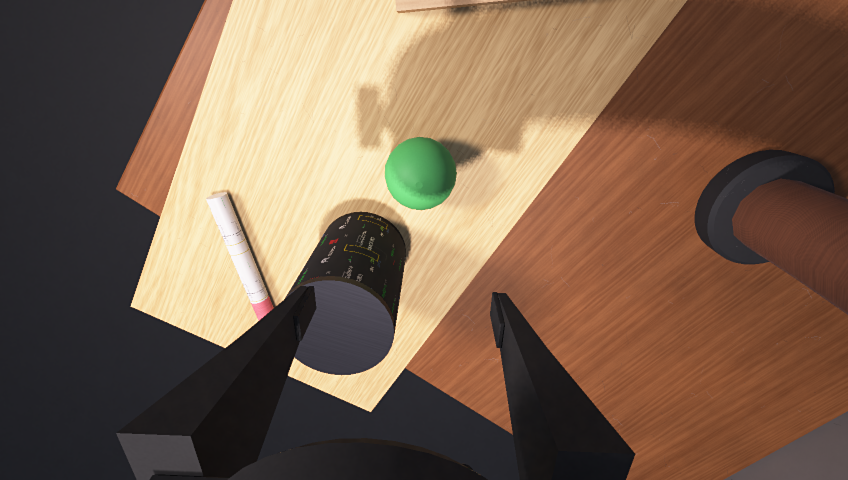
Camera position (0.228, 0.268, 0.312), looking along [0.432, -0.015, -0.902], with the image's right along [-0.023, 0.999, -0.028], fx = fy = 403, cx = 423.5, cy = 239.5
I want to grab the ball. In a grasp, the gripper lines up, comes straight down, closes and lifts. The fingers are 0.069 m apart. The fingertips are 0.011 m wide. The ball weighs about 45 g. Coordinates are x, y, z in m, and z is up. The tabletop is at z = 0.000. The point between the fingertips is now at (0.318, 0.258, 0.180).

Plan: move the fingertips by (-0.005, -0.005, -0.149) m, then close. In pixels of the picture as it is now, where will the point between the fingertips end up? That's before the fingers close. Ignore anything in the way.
(411, 176)

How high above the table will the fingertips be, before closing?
0.031 m

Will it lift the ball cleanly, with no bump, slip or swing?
Yes
